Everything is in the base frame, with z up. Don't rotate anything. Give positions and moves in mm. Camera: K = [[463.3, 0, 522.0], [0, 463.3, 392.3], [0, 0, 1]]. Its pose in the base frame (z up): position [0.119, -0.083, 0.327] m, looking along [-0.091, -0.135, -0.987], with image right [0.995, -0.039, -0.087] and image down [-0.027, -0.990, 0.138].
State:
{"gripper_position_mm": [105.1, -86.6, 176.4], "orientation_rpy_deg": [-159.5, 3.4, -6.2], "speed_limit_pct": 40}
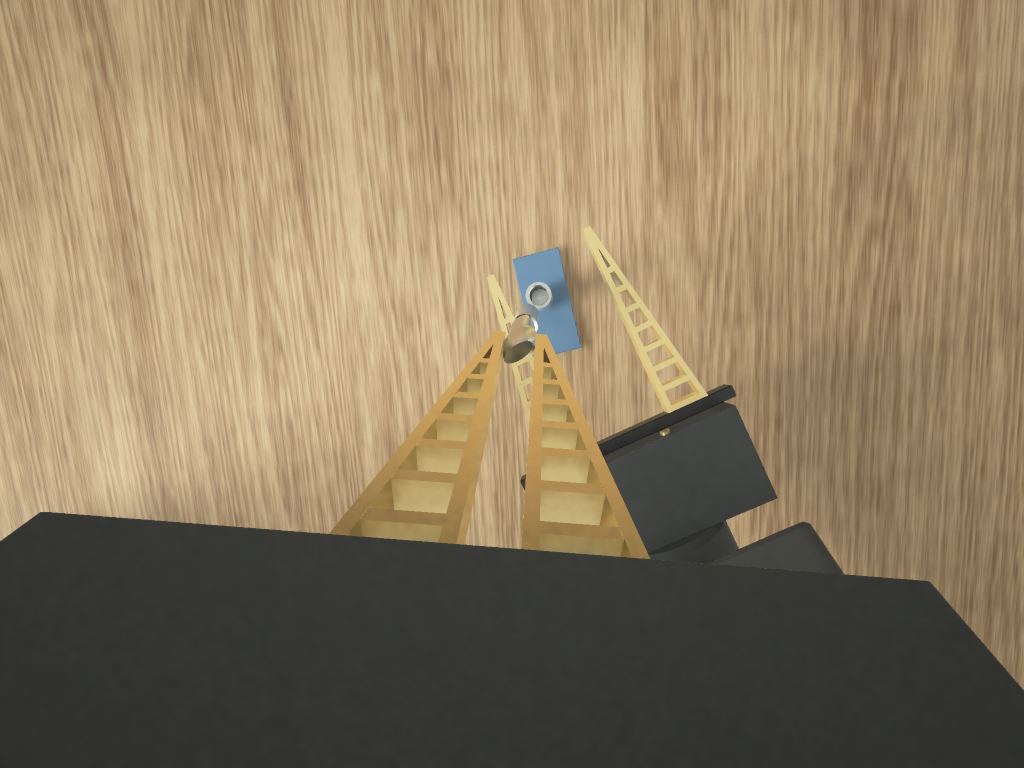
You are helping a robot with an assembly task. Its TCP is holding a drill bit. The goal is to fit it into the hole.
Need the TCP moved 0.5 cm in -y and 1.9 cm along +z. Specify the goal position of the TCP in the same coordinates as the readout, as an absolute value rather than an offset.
[105.1, -91.6, 195.4]
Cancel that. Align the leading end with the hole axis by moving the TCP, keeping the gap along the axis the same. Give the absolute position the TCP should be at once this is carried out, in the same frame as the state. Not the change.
[107.8, -74.0, 176.4]
